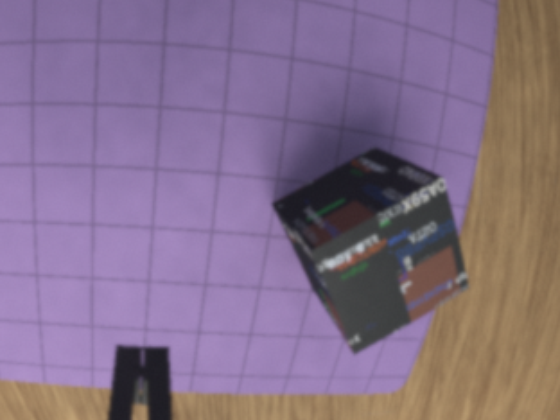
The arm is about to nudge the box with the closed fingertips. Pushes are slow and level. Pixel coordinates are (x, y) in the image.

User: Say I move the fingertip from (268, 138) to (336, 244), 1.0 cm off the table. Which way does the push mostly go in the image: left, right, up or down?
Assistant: down

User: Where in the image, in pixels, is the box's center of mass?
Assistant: (368, 242)

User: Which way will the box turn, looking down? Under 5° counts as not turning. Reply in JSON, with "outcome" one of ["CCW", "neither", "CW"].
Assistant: {"outcome": "CCW"}
